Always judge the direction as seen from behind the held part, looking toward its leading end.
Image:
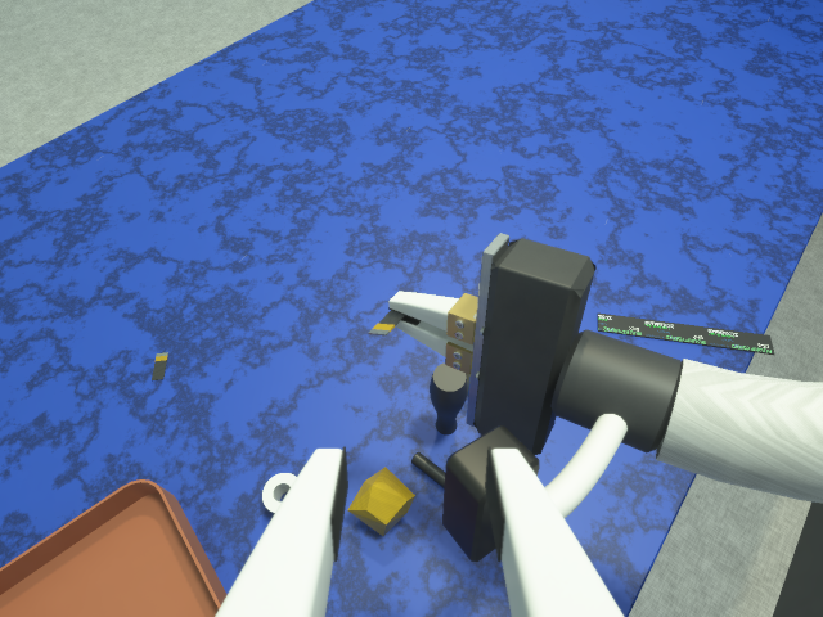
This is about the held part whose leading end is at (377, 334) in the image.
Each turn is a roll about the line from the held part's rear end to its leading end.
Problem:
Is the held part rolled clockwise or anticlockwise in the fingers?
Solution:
Clockwise
